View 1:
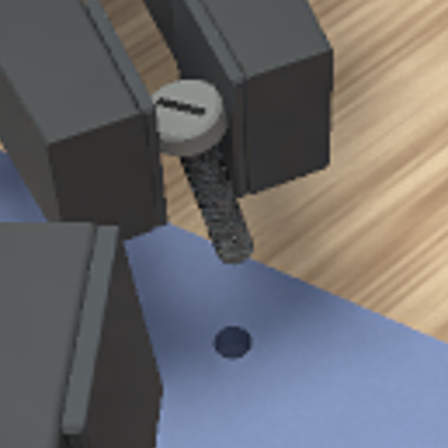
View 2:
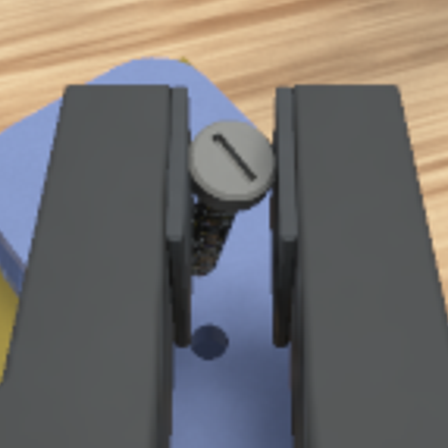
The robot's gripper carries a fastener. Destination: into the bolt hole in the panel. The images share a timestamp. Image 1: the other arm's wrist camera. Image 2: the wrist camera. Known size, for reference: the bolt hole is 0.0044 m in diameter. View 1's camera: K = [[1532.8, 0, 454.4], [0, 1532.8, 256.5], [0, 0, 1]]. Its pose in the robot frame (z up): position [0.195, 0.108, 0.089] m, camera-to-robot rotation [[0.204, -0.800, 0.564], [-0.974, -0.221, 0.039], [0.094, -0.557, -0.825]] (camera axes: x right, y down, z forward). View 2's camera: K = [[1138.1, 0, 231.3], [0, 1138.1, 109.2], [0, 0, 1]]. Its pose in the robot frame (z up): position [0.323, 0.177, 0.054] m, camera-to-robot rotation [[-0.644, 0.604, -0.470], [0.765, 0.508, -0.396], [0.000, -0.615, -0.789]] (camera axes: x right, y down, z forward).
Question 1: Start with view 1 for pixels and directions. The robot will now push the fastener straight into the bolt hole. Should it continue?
No. Swing the fastener's tail end 12° right and 4° toward the camera, pivoting on its tip. Move the fastener 0.8 mm left. Then slide it straight in.
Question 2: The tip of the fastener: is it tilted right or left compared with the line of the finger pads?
Right
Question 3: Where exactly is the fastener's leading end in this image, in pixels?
x=235, y=250
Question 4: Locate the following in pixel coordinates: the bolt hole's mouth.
x=232, y=342
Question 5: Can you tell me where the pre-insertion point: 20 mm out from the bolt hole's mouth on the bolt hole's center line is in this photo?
x=227, y=243
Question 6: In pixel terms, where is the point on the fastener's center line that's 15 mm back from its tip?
x=200, y=157
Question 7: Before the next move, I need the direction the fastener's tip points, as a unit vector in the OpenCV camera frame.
[0.11, 0.59, 0.80]
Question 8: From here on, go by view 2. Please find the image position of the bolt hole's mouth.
x=209, y=342
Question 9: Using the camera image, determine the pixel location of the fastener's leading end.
x=197, y=259
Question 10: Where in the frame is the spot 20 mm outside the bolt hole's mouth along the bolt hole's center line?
x=205, y=250
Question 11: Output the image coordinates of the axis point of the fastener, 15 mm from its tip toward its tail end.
x=220, y=195
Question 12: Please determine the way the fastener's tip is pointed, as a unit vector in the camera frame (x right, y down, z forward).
[-0.16, 0.49, 0.86]
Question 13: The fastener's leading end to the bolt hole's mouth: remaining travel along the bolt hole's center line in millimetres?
18.2 mm
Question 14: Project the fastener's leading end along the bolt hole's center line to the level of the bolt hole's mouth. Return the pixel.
x=201, y=341
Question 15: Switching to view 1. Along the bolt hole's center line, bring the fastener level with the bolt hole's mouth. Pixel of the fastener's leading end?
x=239, y=340
